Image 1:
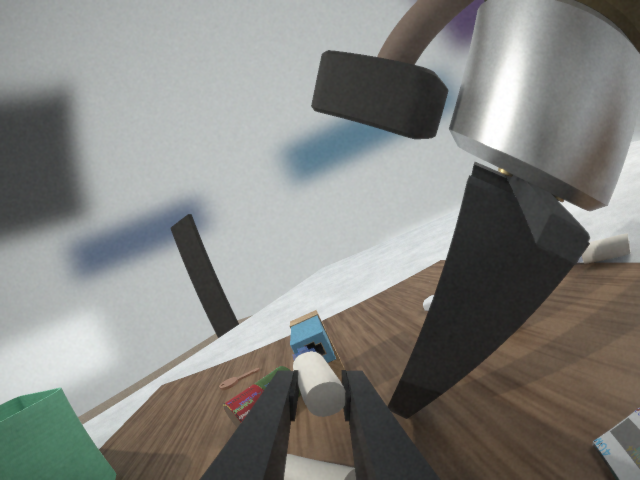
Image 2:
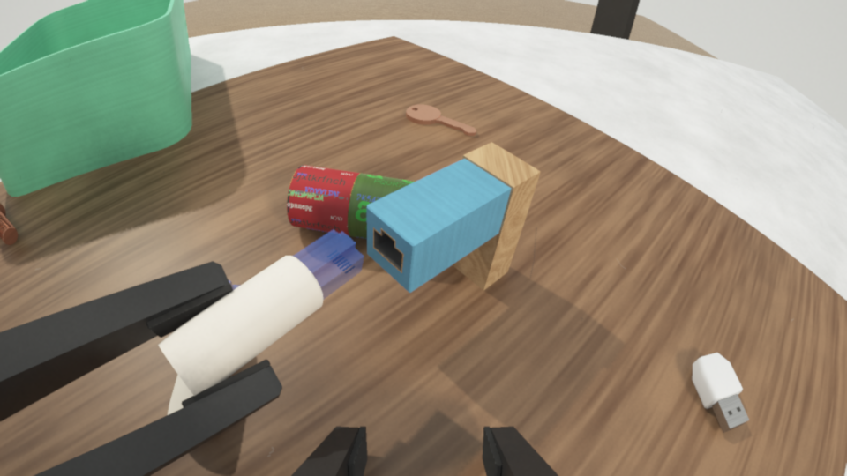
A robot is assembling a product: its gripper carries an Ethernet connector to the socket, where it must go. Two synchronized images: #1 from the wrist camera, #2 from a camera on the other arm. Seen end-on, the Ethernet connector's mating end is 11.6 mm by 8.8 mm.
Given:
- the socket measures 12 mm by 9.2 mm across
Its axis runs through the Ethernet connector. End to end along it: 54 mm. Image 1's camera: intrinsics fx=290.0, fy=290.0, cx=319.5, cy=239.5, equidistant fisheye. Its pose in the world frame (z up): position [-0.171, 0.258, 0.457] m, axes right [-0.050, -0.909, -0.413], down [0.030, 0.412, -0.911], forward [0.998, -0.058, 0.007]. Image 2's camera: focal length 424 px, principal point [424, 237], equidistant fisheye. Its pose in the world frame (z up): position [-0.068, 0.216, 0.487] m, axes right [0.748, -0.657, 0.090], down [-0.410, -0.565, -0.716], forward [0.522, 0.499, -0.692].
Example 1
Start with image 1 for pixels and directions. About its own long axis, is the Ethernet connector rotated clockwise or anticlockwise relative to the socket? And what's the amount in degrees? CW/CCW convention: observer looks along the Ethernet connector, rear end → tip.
clockwise, 9°
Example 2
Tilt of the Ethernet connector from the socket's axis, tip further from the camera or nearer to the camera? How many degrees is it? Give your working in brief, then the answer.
If it were straight, the Ethernet connector would be seen about 21° from end-on
It's seen about 19° from end-on
Its rear end leans 21 - 19 = 2° nearer to the camera, so its tip points further from the camera
Final answer: further, 2°
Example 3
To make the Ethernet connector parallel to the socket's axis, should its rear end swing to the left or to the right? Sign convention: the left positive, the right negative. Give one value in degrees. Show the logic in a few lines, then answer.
Tip at [304, 356]
50 mm back along its center line: [324, 395]
If it were straight, that would be at [308, 403]
The difference has a component of 16.6 px to the right
At about 2.81 px/mm, that's 16.6 / 2.81 = 5.9 mm
Its rear end leans asin(5.9 / 50) = 7° that way, so its tip points to the left
Final answer: 7
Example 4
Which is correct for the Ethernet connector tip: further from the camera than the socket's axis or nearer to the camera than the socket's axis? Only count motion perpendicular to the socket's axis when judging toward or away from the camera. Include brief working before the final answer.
Image 1: tip at [304, 356], socket at [313, 352]
Image 2: tip at [347, 250], socket at [387, 250]
Let g be the gap along the axis, d the offset away from image 1's camera, and s the offset to the right in image 1
s ≈ -4.9 mm
In image 1 it looks 1.5 mm out along the axis: 0.34 g + 0.94 d + 0.04 s = 1.5
In image 2 it looks 9.1 mm out along the axis: 0.89 g + 0.44 d - 0.14 s = 9.1
Solving: g = 10.4 mm, d = -2.0 mm
Final answer: nearer
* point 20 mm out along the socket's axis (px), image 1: [315, 366]
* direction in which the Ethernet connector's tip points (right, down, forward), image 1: [-0.19, 0.10, 0.98]
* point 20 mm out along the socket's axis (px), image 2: [327, 284]
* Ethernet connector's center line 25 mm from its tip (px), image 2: [273, 302]
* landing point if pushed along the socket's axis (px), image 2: [378, 233]
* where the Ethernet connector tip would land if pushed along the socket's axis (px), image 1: [304, 350]
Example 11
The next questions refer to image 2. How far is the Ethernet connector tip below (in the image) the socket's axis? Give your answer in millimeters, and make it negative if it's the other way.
-5.3
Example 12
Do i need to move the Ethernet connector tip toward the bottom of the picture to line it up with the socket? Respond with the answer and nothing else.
yes
